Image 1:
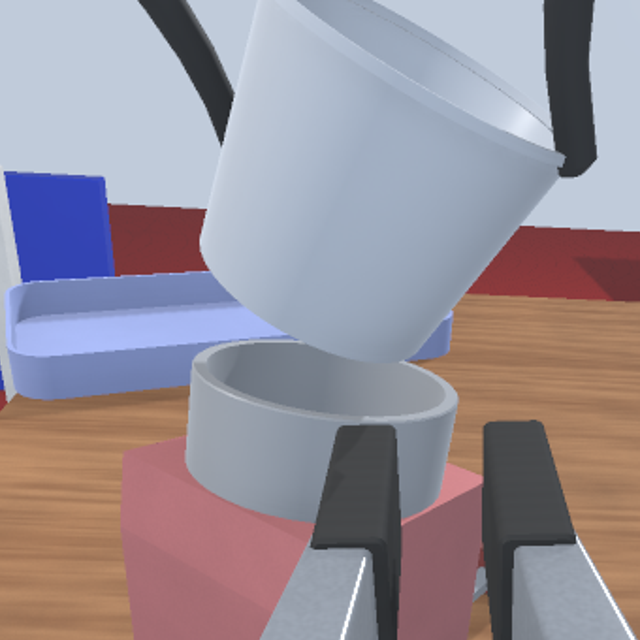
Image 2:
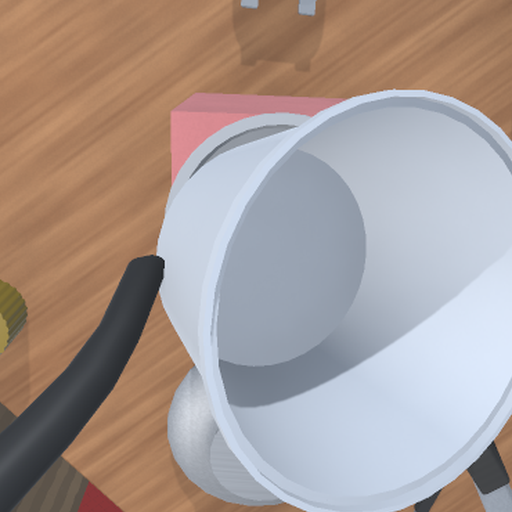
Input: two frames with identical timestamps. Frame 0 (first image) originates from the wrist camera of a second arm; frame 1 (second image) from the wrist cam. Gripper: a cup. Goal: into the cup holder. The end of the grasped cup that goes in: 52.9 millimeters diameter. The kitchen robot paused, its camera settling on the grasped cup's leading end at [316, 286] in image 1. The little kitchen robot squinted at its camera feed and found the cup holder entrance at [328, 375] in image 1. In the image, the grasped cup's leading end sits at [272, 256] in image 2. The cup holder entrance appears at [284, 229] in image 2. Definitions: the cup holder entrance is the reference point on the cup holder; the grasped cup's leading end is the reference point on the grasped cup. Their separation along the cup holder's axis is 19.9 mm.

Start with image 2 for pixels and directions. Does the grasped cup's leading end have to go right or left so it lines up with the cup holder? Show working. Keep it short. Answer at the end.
Leading end at [272, 256], cup holder at [284, 229]
Gap along the axis ≈ 19.9 mm
Pushed straight in, it lands at [270, 244]
Its miss has a component of 14.0 px left
Scale that way ≈ 3.82 px/mm
Offset = 14.0 / 3.82 = 3.7 mm
So: right
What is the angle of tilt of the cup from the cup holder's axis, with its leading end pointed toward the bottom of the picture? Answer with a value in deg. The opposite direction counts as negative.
-1
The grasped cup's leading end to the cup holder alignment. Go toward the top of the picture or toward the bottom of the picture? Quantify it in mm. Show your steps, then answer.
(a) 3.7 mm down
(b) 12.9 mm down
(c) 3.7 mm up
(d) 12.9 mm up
Leading end at [272, 256], cup holder at [284, 229]
Gap along the axis ≈ 19.9 mm
Pushed straight in, it lands at [270, 244]
Its miss has a component of 14.0 px toward the bottom of the picture
Scale that way ≈ 3.76 px/mm
Offset = 14.0 / 3.76 = 3.7 mm
So: c
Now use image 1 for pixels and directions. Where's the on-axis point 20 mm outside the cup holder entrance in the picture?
[339, 288]
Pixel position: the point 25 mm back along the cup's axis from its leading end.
[367, 184]
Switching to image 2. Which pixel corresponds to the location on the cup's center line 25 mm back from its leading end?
[327, 277]
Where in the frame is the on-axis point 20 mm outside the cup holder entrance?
[288, 240]
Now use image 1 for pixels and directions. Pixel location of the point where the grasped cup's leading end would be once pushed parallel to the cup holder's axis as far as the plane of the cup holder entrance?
[305, 372]
